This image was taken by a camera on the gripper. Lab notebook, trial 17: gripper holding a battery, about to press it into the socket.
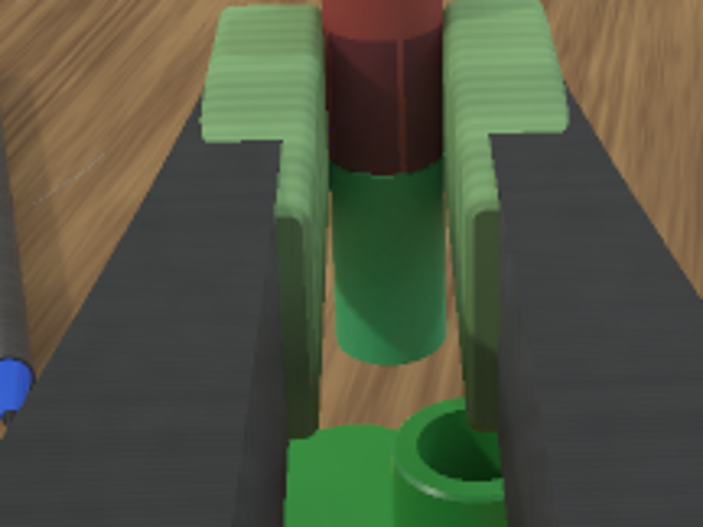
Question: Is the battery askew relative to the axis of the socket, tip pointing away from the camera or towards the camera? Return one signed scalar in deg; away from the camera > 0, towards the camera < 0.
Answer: 0

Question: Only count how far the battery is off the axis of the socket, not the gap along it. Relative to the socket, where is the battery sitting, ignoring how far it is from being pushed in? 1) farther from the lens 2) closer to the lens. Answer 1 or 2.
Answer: 1

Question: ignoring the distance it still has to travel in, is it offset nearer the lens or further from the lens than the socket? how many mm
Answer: further from the lens, 4.4 mm

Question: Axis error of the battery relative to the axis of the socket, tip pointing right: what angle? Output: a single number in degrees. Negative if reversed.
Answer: 0

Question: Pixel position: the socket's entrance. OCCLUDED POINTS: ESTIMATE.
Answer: (476, 443)

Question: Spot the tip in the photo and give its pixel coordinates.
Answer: (391, 337)

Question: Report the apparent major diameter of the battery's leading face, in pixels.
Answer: 106

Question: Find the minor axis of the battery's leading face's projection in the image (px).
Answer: 58

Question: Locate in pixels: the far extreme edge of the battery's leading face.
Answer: (392, 309)

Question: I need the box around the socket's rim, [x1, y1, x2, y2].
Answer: [417, 408, 535, 481]

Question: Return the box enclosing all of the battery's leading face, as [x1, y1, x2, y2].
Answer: [338, 309, 444, 367]

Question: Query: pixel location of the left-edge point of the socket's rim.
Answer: (416, 445)

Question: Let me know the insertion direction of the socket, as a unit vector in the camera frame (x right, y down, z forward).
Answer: [0.00, 0.93, 0.38]

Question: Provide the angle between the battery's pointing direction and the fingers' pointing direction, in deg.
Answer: 90

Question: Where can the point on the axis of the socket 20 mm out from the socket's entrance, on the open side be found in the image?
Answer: (475, 259)

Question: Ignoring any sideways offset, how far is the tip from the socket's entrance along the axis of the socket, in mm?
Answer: 9.1 mm

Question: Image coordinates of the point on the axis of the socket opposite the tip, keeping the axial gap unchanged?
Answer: (475, 362)

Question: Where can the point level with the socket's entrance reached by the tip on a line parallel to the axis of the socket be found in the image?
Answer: (393, 417)
